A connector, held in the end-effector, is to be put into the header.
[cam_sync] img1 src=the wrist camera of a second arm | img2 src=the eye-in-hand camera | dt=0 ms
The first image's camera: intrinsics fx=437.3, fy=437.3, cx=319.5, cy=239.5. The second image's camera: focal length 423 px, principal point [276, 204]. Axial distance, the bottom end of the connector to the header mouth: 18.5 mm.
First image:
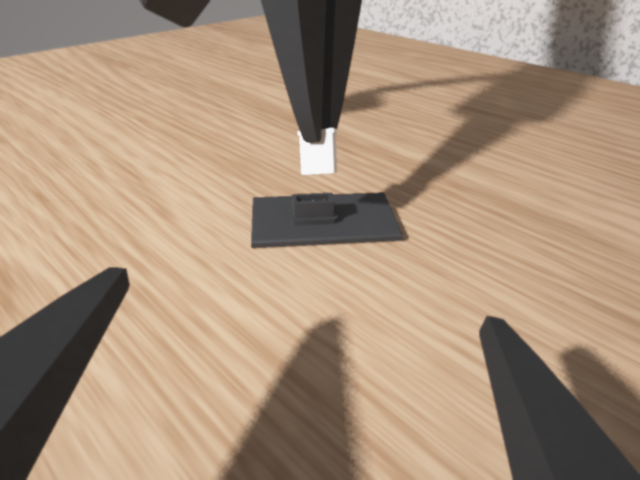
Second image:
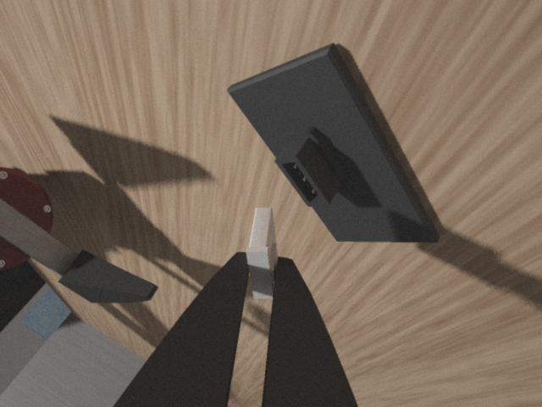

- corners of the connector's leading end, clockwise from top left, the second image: [255, 207], [272, 206], [277, 248], [261, 248]
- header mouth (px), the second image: [302, 183]
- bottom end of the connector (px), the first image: [319, 173]
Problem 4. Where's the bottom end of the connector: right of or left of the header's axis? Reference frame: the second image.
left
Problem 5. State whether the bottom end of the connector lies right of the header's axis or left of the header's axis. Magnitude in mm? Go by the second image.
left, 1.9 mm
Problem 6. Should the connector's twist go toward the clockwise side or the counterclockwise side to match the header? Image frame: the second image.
counterclockwise
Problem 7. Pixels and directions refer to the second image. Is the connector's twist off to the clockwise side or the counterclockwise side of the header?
clockwise
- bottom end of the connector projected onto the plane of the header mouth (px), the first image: [318, 204]
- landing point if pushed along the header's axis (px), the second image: [291, 189]
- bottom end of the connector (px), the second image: [266, 228]
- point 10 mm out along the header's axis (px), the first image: [313, 182]
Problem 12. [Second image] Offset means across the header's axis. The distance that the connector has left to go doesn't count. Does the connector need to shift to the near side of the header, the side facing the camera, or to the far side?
near
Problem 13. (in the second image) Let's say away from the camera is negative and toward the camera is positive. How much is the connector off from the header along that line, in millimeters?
-6.9 mm
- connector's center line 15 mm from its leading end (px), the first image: [318, 144]
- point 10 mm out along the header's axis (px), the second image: [289, 204]
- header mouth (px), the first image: [313, 197]
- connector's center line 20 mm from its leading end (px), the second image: [260, 271]
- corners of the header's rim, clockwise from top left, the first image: [296, 195], [329, 194], [330, 200], [296, 201]
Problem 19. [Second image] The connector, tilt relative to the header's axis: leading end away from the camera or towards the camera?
away
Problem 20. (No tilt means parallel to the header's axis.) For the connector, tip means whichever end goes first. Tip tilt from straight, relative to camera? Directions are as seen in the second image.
25° away from the camera.
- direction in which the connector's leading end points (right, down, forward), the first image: [0.04, 0.99, 0.13]
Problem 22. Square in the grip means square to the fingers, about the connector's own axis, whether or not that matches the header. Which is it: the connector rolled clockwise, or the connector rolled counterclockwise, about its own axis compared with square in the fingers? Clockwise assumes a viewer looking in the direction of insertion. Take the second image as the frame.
counterclockwise
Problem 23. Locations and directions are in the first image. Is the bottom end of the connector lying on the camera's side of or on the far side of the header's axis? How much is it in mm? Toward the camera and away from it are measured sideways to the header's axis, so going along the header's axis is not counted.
camera's side, 6.5 mm
